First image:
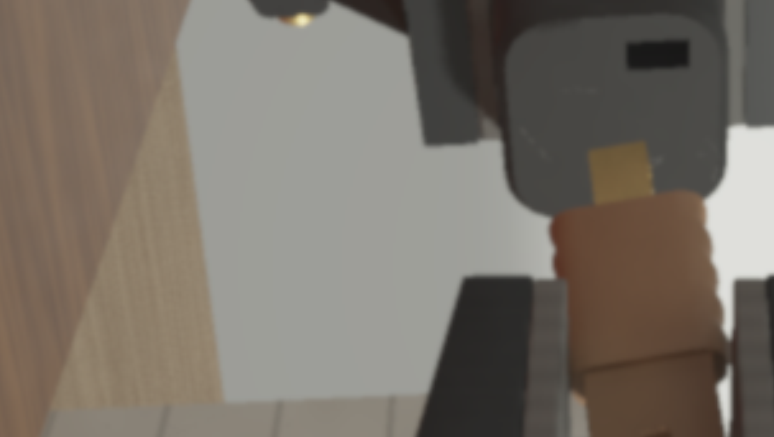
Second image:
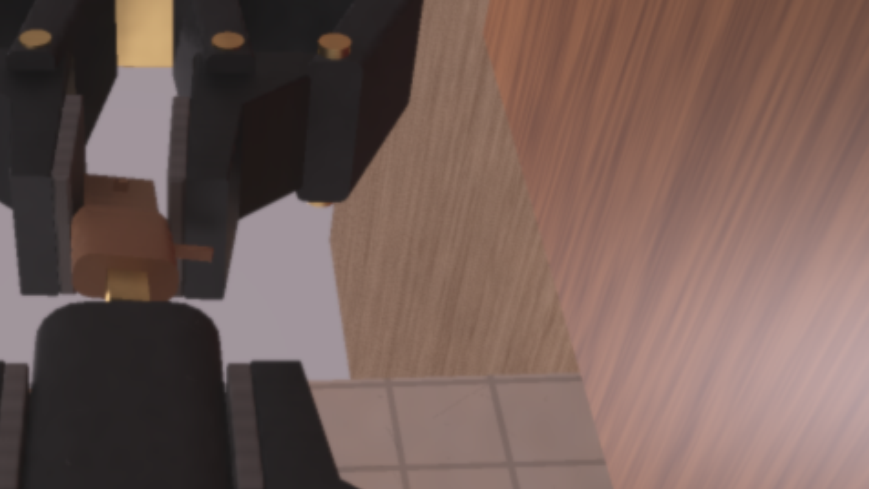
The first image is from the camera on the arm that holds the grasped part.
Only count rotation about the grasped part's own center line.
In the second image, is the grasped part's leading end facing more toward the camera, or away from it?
Toward
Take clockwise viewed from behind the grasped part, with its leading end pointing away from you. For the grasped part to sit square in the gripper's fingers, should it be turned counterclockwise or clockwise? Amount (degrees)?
7° clockwise
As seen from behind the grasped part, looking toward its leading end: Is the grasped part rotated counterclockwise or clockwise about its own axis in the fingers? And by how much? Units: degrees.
7° counterclockwise
